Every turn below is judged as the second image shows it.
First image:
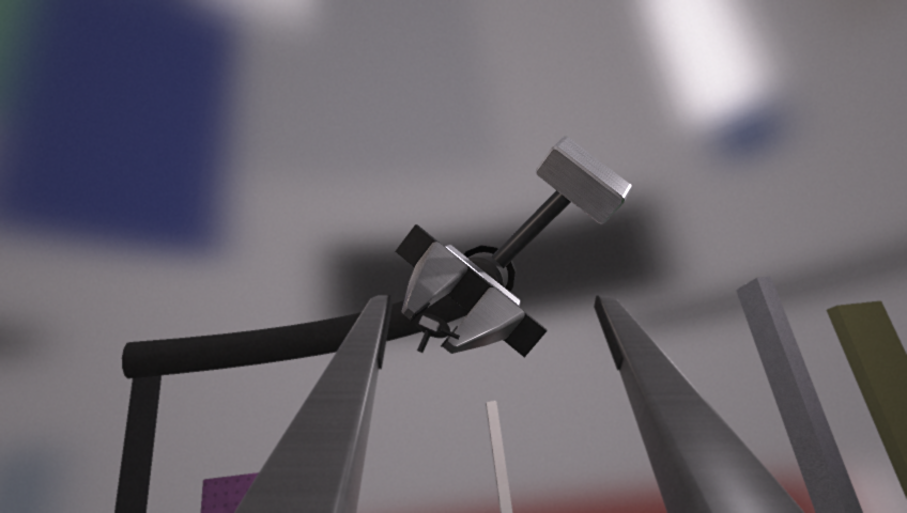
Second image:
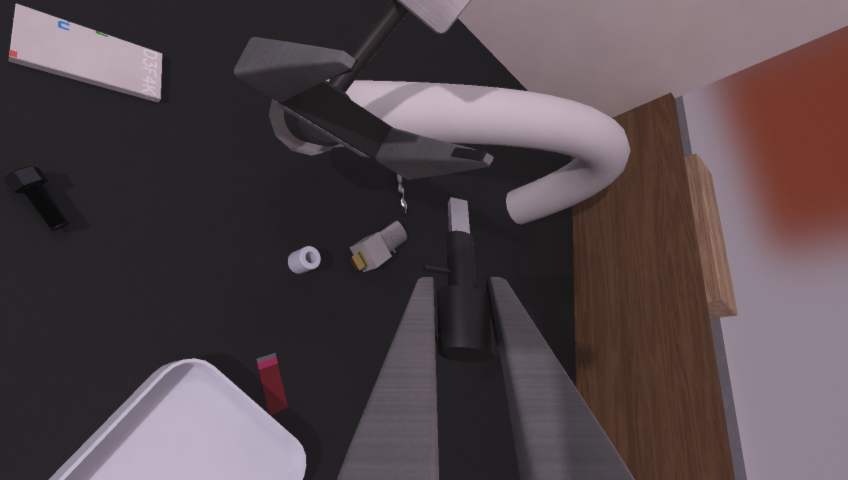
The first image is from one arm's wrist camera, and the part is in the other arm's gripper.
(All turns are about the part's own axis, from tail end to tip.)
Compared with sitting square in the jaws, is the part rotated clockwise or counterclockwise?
clockwise
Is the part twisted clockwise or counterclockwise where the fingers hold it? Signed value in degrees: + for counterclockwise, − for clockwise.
-16
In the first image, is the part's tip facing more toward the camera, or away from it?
toward
